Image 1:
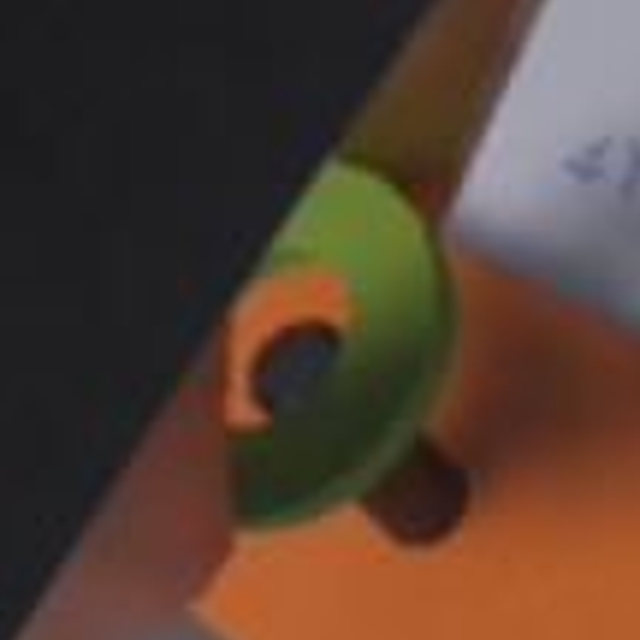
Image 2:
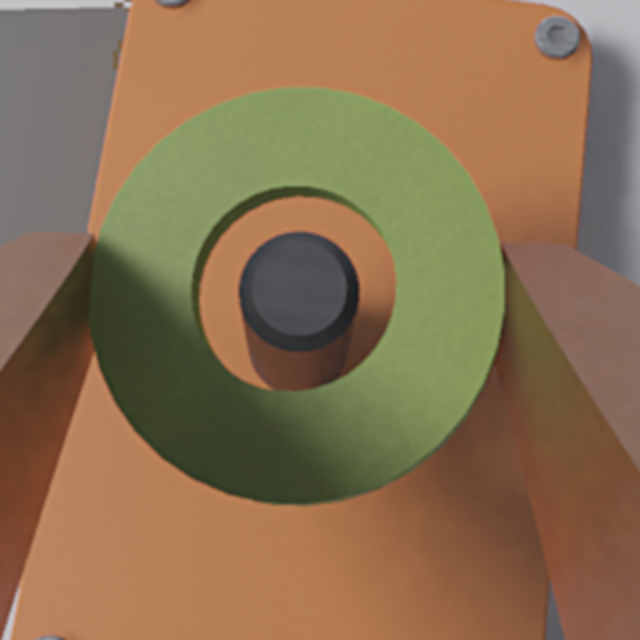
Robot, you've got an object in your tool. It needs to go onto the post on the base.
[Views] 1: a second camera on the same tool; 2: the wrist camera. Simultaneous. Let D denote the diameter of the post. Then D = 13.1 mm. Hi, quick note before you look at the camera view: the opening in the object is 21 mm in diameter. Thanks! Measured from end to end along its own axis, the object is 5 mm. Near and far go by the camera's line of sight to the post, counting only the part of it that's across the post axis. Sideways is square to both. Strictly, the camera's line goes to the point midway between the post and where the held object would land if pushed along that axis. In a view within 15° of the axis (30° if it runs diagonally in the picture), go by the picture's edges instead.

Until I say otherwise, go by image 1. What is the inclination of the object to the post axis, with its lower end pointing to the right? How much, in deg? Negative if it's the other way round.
7
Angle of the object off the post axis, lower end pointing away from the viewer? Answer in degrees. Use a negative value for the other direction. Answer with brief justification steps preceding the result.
If it were straight, the object would be seen about 42° from end-on
It's seen about 40° from end-on
Its back end leans 42 - 40 = 2° toward the viewer, so its lower end points away from the viewer
=> 2
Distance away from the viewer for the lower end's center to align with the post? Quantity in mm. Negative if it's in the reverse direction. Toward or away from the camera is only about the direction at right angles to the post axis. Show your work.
Lower end at [286, 351], post at [289, 360]
Gap along the axis ≈ 2.9 mm
Pushed straight on, it lands at [297, 364]
Its miss has a component of 8.1 px toward the viewer
Scale that way ≈ 6.57 px/mm
Offset = 8.1 / 6.57 = 1.2 mm
=> 1.2
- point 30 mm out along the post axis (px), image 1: [151, 213]
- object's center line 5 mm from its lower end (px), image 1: [262, 334]
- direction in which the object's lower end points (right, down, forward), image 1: [0.48, 0.32, 0.82]
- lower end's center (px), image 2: [299, 295]
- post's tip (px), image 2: [299, 288]
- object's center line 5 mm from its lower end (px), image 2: [293, 286]
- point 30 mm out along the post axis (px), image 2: [300, 222]
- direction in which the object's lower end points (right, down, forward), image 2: [0.11, 0.32, 0.94]
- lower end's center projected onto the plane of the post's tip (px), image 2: [299, 300]
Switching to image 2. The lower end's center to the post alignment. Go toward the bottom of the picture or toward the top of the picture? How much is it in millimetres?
1.3 mm up
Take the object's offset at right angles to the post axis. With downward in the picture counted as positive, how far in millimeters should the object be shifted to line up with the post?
-1.3 mm
